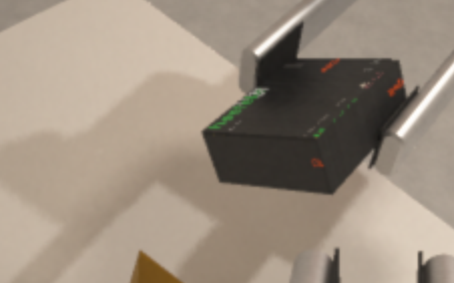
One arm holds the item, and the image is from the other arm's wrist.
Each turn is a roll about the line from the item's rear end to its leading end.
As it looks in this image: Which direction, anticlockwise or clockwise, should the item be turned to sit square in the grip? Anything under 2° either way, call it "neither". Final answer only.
Clockwise
